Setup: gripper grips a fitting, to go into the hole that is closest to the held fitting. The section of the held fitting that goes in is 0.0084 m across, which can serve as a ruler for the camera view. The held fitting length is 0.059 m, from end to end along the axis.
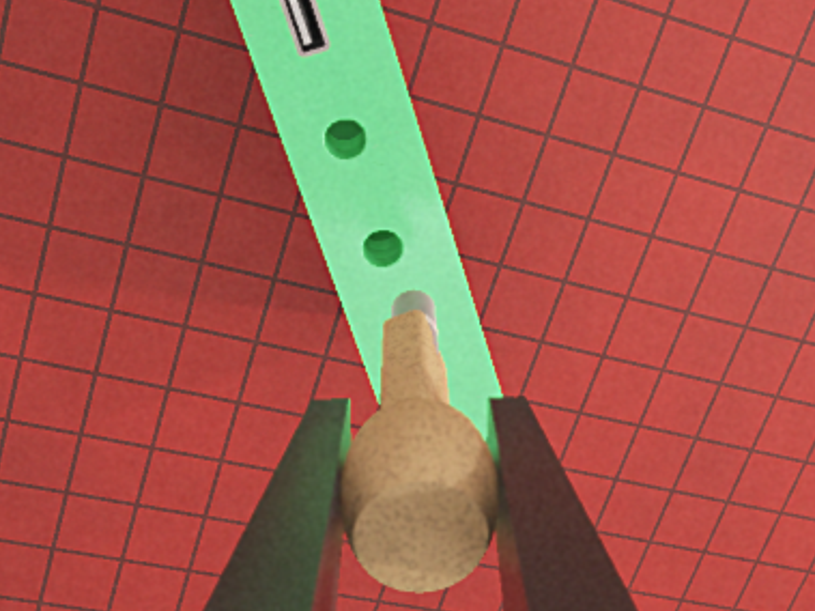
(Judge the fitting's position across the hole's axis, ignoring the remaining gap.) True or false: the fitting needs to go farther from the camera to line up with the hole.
False
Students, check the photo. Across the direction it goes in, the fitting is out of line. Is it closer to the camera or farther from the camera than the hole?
Farther
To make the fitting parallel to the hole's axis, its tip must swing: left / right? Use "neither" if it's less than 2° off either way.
left
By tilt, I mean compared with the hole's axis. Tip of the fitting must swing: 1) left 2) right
1
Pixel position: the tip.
(413, 308)
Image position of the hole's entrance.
(382, 249)
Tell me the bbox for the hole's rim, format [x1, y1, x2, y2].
[362, 230, 402, 267]
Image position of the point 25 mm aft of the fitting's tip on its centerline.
(415, 382)
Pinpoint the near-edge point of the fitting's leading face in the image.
(410, 290)
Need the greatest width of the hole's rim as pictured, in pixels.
40 px
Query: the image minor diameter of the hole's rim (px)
37 px
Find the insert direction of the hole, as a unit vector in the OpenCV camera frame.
[-0.12, -0.27, 0.95]
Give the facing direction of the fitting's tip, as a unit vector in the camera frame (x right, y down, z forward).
[-0.04, -0.28, 0.96]
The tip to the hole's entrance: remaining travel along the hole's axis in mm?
22.0 mm
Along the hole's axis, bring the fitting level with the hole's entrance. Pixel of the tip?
(403, 260)
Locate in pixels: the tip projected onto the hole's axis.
(389, 296)
